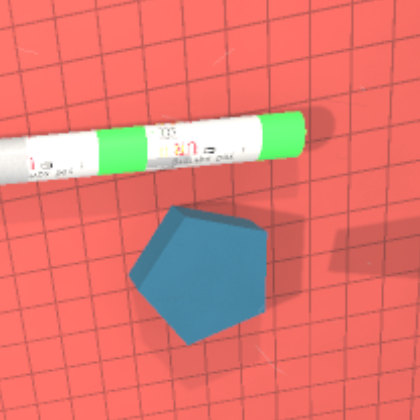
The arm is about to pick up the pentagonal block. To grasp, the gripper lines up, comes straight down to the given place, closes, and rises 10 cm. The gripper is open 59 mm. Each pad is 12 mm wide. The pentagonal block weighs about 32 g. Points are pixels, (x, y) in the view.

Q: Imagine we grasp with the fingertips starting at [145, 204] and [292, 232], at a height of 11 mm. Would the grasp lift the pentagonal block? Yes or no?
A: Yes
